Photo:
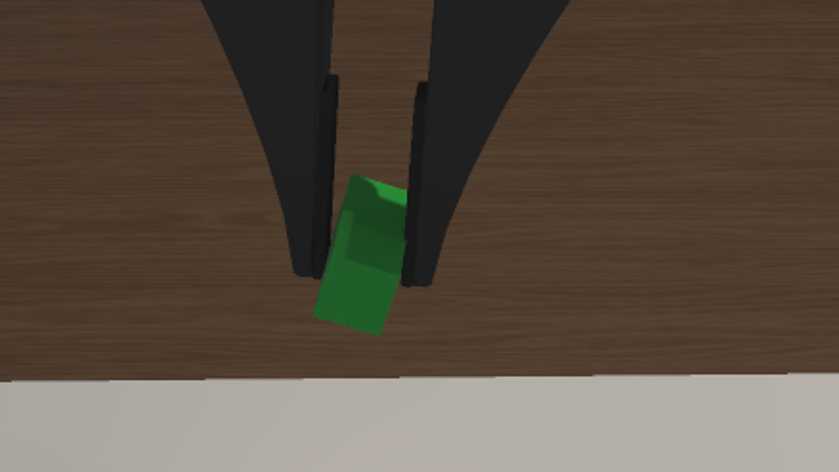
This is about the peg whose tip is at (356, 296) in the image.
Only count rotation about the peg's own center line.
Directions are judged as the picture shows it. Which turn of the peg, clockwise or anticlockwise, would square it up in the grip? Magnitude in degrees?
13 degrees anticlockwise
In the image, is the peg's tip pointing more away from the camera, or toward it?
toward
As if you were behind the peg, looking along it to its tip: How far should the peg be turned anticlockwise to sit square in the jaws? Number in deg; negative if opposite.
-13
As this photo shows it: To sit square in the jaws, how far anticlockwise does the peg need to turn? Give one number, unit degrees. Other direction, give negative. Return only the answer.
+13
